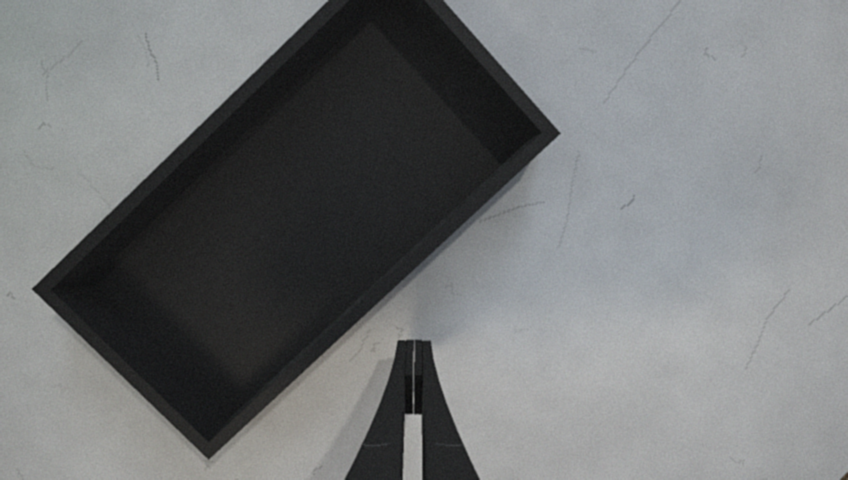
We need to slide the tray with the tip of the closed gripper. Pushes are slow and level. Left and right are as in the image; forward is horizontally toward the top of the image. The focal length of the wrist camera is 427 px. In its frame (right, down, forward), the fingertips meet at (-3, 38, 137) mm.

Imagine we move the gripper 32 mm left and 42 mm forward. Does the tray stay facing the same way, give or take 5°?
Yes.

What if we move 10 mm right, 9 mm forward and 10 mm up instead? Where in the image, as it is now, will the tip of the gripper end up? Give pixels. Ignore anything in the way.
(446, 340)

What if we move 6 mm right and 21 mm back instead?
(432, 421)

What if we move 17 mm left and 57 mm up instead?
(321, 469)

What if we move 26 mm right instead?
(495, 358)
